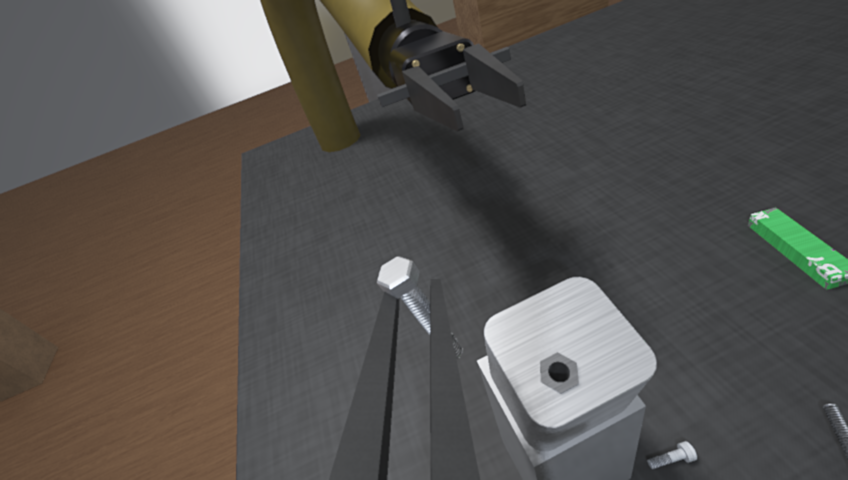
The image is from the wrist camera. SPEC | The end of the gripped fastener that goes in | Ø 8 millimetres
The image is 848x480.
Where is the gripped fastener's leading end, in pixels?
(454, 352)

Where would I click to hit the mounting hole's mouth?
(559, 372)

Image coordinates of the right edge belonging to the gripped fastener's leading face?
(462, 350)

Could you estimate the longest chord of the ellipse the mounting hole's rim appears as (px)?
23 px

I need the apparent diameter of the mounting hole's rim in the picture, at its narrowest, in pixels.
20 px

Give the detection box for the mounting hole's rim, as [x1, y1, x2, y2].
[548, 361, 570, 382]

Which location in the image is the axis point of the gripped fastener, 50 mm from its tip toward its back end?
(401, 280)

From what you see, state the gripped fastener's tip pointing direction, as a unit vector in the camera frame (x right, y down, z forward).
[0.41, 0.66, 0.63]

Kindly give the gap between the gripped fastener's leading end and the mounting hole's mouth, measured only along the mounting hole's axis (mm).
8.7 mm

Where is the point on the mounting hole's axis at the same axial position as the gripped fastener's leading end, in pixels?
(560, 364)

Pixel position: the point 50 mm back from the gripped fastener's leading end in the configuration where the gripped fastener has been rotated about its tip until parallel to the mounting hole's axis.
(436, 295)

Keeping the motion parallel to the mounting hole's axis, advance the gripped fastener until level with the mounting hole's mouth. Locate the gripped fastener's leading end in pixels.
(456, 359)

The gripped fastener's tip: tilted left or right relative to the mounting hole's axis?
right

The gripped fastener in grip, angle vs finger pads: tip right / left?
right

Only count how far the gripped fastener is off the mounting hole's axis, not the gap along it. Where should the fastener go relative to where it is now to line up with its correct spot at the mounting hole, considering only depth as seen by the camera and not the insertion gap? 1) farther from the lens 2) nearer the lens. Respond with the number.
2

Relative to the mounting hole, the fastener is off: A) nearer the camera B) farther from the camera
B

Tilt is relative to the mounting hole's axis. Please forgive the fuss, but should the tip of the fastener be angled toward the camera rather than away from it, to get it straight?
No

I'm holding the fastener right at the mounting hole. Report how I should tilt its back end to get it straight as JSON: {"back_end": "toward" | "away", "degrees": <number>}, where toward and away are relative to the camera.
{"back_end": "toward", "degrees": 9}

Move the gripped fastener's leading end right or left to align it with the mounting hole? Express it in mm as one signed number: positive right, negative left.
+42.9
